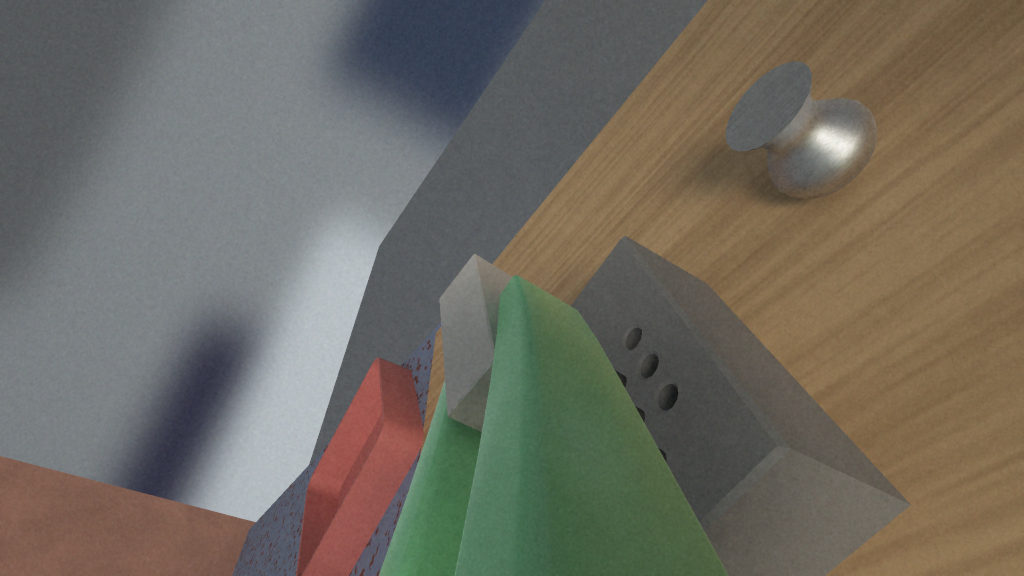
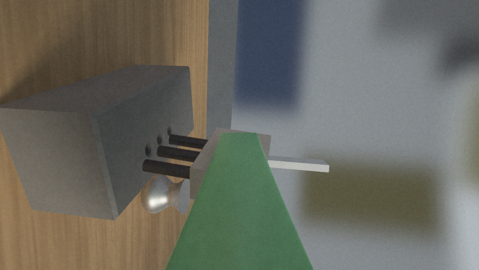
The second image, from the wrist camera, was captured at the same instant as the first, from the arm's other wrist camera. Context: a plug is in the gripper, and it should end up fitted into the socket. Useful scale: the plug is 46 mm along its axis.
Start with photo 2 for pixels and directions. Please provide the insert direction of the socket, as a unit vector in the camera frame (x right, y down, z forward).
[-0.99, -0.07, 0.16]
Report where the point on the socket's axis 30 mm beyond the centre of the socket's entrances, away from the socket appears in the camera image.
(218, 143)
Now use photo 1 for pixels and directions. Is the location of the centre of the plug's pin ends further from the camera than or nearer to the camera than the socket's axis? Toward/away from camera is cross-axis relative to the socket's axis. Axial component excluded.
Nearer
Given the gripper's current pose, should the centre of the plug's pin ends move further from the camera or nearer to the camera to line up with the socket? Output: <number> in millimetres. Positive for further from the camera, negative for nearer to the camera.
16.3
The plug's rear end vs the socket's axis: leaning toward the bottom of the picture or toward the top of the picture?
Up
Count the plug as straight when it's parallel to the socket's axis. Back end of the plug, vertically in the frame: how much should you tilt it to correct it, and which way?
4°, down
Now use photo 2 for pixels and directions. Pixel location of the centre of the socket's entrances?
(160, 138)
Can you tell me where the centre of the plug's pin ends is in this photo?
(159, 150)
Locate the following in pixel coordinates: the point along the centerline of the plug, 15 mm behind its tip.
(193, 156)
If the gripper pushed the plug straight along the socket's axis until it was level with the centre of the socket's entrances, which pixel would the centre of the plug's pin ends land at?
(139, 149)
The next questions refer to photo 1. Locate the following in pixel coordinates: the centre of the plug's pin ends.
(636, 419)
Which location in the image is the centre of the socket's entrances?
(647, 364)
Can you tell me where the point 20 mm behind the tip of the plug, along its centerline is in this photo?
(567, 381)
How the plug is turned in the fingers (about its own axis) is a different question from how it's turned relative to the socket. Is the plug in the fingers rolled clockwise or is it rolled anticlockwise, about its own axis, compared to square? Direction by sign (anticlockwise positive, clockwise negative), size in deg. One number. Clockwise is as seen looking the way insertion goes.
0
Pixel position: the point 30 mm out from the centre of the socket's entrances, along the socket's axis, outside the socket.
(549, 317)
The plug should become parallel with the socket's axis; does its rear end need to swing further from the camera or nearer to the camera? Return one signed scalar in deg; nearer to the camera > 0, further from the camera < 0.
-2
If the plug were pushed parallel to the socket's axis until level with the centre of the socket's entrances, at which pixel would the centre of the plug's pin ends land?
(667, 432)
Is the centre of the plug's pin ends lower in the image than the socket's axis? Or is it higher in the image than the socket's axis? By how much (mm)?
12.5 mm lower
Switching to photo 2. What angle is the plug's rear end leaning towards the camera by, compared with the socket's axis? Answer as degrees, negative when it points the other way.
-2
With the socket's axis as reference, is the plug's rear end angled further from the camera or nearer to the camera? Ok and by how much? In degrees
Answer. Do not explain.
2° further
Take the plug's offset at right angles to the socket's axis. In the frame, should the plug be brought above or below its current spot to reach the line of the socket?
Above
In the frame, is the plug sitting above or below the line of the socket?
Below
